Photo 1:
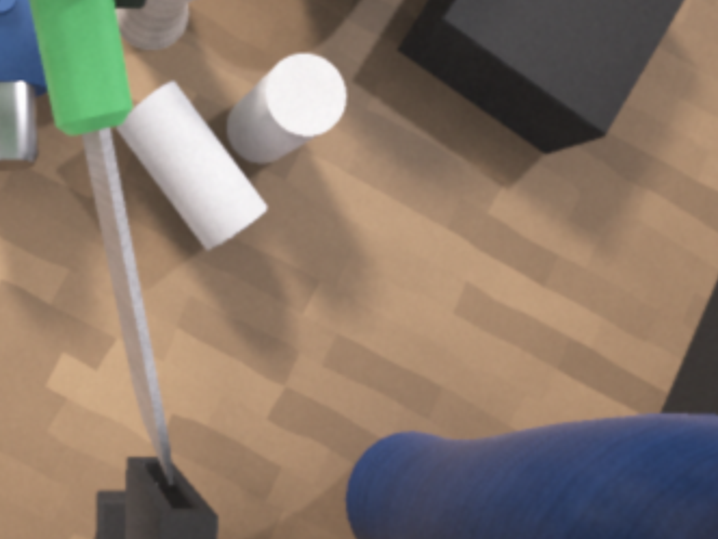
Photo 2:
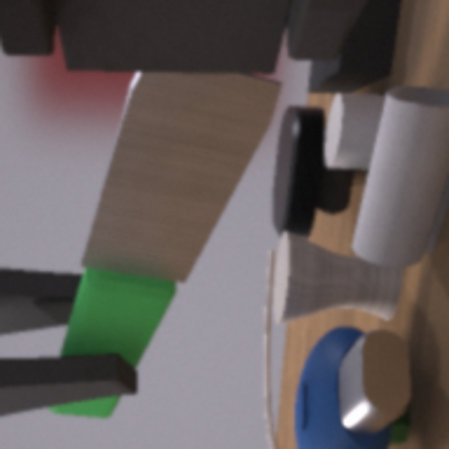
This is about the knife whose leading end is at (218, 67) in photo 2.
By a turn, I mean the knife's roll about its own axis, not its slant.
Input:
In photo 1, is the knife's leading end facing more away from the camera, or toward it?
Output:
away

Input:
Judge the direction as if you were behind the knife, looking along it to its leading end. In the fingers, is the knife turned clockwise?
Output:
no

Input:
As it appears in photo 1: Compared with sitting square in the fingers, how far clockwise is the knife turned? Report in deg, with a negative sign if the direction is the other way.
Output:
-2
